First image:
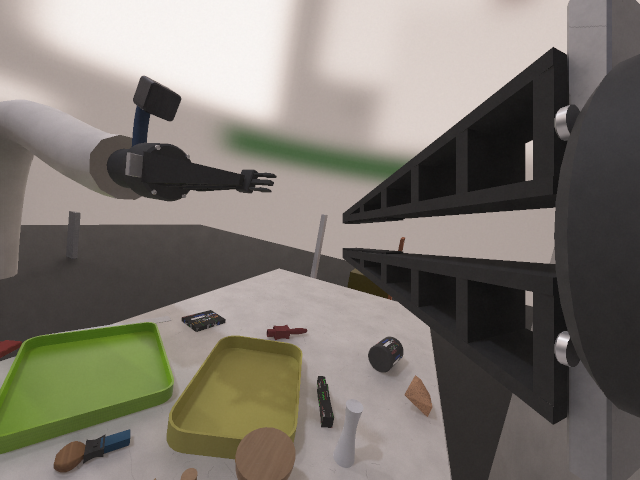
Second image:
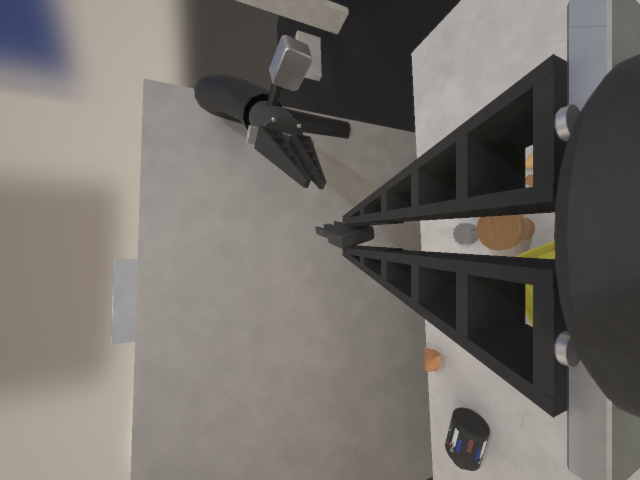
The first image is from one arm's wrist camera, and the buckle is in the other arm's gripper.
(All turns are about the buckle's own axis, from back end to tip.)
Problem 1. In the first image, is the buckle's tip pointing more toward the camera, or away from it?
Toward
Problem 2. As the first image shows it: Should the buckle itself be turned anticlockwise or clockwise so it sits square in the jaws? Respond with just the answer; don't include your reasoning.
Anticlockwise
